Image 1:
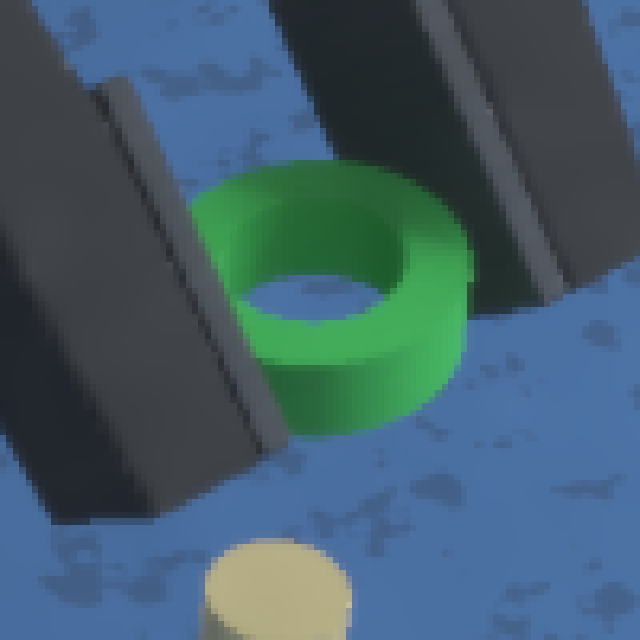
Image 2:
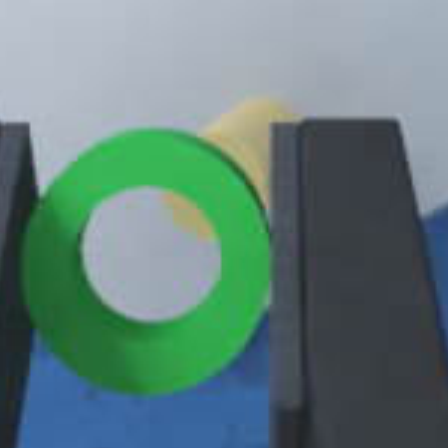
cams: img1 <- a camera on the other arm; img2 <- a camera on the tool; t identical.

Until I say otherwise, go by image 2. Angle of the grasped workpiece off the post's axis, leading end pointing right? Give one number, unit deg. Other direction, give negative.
-6
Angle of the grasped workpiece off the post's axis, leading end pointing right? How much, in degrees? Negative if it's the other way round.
-6
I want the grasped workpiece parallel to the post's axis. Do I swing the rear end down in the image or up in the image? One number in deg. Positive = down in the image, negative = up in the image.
0
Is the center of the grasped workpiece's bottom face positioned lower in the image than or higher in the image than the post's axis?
Lower
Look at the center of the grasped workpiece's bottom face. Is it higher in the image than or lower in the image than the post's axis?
Lower
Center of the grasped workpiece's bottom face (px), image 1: [312, 334]
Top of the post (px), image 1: [278, 590]
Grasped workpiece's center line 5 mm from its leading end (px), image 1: [313, 280]
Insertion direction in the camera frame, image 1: [0.01, 0.71, 0.71]
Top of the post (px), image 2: [214, 186]
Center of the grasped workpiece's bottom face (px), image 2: [153, 247]
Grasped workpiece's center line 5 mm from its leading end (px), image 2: [148, 259]
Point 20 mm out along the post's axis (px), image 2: [180, 220]
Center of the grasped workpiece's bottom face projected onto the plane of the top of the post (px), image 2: [195, 205]
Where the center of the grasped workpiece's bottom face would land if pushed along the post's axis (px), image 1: [283, 565]
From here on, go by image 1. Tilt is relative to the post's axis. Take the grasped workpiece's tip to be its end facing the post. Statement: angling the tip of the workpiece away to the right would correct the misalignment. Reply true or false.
false
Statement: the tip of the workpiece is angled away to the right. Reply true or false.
true
